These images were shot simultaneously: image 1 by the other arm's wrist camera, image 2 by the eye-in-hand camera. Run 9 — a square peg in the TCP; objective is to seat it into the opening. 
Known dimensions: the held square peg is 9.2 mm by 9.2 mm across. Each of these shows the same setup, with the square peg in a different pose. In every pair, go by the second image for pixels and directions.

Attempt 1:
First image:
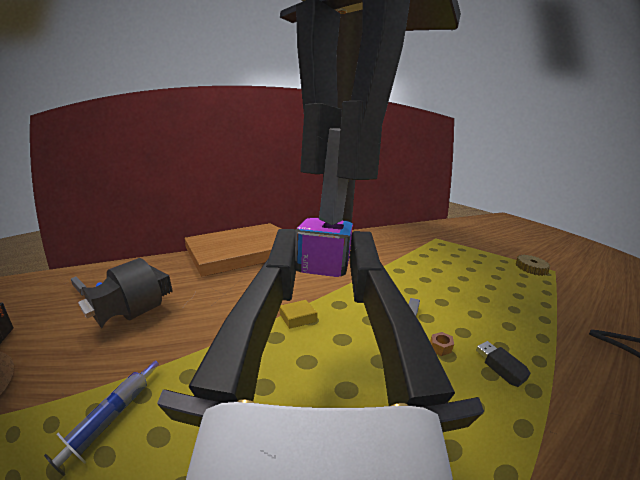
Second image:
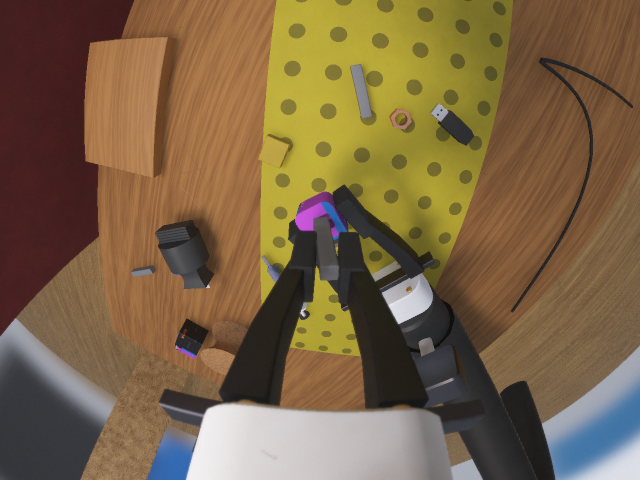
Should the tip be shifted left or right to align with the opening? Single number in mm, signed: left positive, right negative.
-2.4
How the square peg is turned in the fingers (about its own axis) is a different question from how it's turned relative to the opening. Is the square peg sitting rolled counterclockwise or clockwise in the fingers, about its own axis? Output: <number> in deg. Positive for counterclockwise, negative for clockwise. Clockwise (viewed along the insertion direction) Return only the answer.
0.9
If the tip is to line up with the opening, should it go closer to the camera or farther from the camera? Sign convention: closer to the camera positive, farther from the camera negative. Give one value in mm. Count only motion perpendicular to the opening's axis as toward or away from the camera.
-0.5
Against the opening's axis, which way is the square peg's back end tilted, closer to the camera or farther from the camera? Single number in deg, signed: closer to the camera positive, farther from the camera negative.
-4.5
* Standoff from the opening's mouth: 2.2 mm

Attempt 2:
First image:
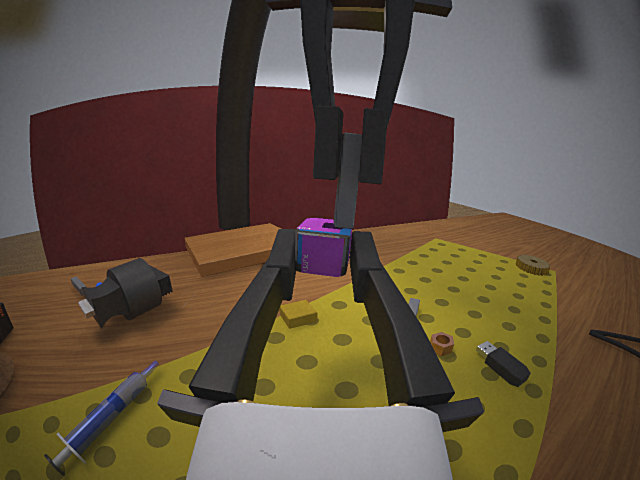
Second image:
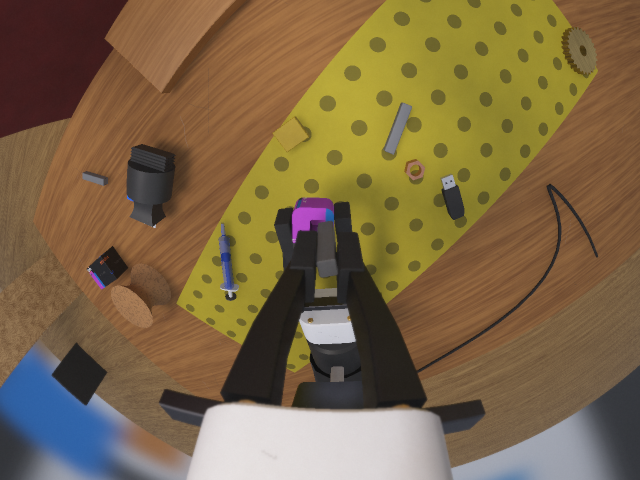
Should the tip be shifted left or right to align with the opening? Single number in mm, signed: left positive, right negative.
5.0
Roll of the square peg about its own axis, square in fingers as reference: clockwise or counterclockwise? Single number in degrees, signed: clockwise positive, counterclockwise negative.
-12.9
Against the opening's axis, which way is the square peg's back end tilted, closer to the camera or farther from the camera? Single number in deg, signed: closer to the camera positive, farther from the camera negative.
1.2
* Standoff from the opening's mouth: 0.3 mm

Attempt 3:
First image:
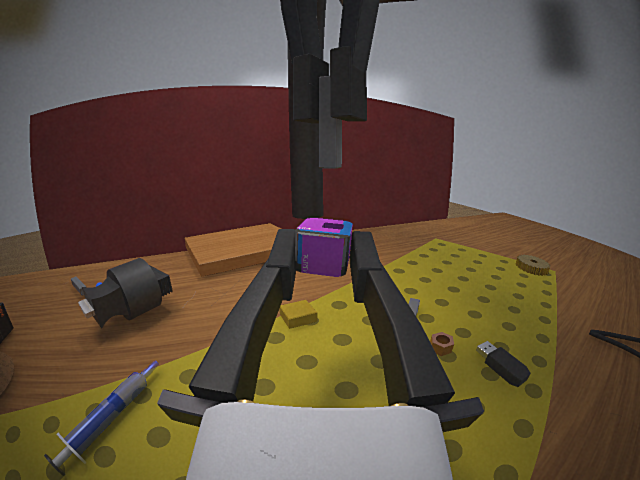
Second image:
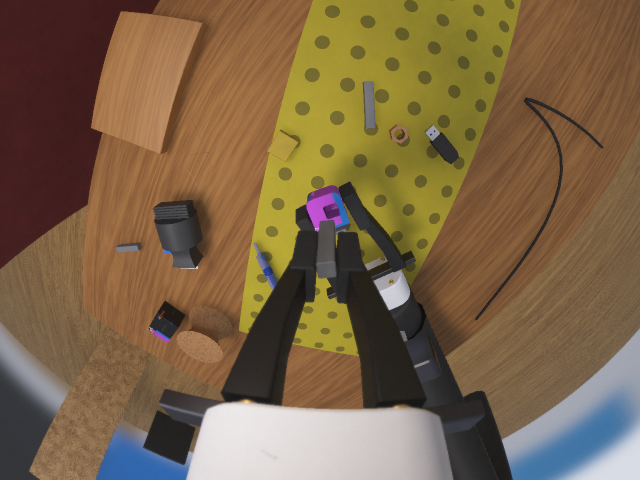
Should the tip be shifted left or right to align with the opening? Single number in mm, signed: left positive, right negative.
-4.1
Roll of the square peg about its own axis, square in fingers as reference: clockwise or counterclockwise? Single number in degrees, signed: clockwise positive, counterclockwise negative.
-8.8
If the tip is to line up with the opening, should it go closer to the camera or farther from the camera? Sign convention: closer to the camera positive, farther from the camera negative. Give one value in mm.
-1.8
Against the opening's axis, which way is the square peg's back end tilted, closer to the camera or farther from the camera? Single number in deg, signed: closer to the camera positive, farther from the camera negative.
-1.2
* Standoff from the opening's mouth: 28.5 mm

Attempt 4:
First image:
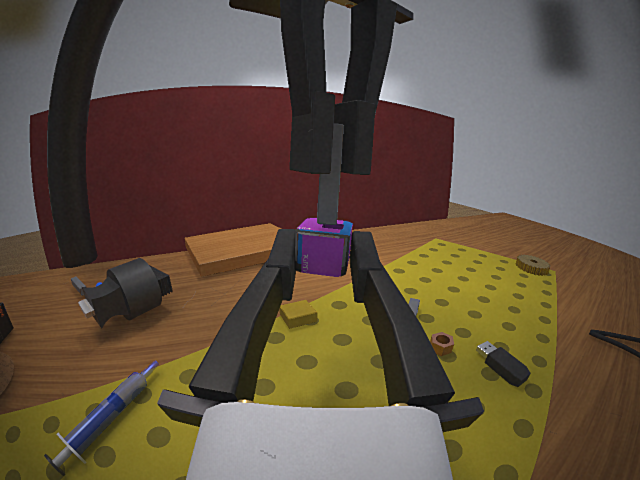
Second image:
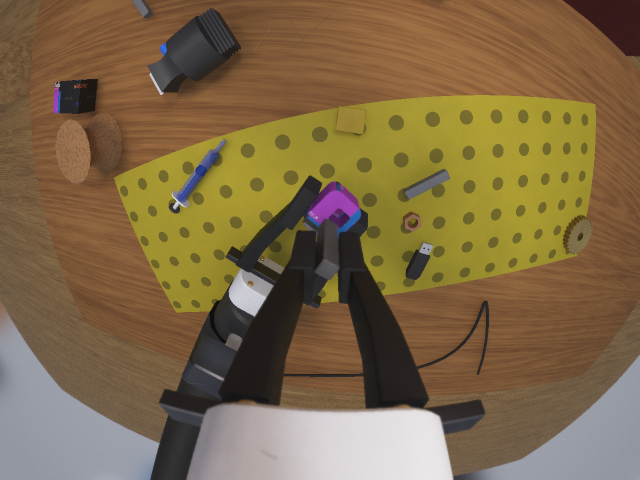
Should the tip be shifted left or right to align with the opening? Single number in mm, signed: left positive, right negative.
-7.3
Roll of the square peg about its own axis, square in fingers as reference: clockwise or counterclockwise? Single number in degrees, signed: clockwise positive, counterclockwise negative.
30.7
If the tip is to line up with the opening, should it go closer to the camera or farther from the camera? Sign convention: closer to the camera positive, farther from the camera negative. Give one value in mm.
3.8
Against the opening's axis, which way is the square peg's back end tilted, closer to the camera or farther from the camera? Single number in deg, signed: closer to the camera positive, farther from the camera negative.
0.1
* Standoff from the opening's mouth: 3.5 mm
